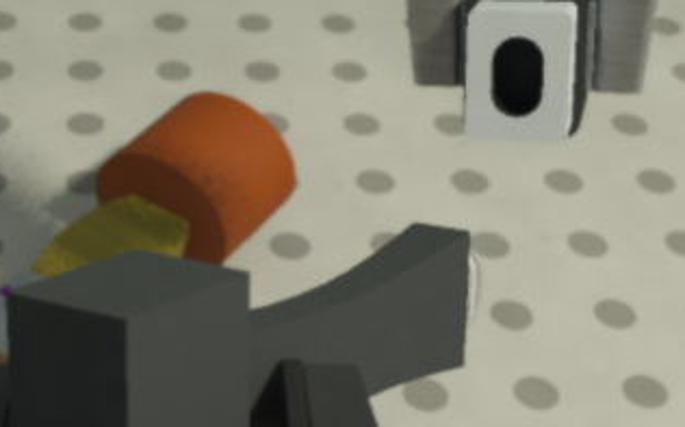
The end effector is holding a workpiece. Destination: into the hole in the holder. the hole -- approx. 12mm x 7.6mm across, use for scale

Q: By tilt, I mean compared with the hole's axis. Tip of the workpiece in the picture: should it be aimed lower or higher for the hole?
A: higher
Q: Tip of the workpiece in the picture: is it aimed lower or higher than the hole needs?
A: lower
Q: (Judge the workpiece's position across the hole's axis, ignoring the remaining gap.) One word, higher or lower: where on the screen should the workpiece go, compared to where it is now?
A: higher
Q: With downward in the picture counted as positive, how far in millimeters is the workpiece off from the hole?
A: +12.5 mm
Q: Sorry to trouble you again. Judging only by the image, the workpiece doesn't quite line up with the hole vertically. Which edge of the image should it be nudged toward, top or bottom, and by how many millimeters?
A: Top, 12.5 mm
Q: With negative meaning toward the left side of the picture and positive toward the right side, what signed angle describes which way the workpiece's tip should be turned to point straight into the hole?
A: -19.1°
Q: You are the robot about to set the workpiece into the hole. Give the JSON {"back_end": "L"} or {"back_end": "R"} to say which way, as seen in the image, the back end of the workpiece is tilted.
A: {"back_end": "L"}
